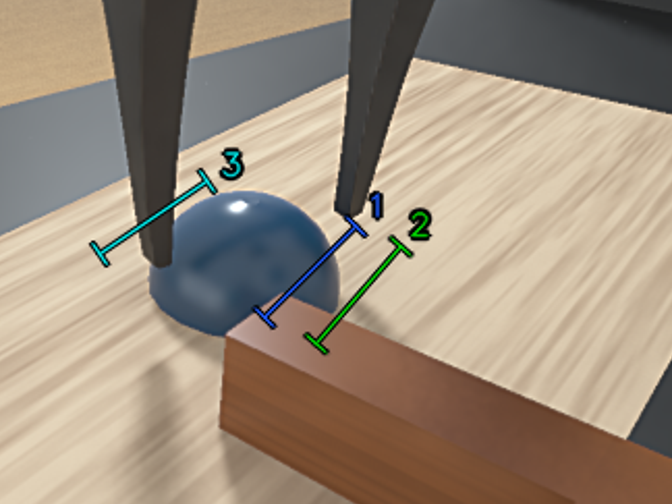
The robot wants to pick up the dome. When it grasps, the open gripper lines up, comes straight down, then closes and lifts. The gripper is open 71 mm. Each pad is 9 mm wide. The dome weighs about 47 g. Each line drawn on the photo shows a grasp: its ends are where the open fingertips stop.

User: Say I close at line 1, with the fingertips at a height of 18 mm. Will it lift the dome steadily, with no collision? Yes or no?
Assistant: No
